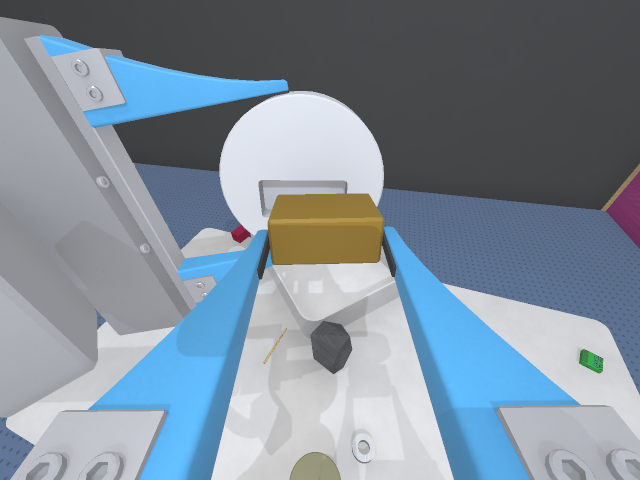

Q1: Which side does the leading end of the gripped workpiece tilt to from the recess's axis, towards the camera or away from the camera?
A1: Away
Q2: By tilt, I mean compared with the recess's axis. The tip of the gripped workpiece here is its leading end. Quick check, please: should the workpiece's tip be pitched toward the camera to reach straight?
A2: Yes
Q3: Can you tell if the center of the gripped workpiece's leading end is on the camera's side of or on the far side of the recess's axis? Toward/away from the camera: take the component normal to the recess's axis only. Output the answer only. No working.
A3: Far side
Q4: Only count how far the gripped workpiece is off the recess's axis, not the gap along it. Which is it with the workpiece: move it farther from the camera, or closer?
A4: Move it closer to the camera, 1.2 mm.
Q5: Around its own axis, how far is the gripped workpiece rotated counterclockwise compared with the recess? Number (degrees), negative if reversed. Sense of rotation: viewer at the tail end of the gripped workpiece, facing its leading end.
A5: 1
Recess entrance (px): (303, 199)
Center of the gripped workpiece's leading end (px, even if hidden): (323, 213)
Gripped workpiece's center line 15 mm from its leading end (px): (324, 228)
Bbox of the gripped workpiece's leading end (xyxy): [279, 194, 367, 230]
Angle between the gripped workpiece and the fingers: 8 degrees
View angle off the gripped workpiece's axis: 22 degrees
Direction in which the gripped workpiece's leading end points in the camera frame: [-0.03, -0.47, 0.88]
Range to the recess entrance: 12.2 cm
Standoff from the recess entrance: 10.0 mm
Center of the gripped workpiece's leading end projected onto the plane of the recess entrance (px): (322, 203)
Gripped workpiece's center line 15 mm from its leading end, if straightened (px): (323, 231)
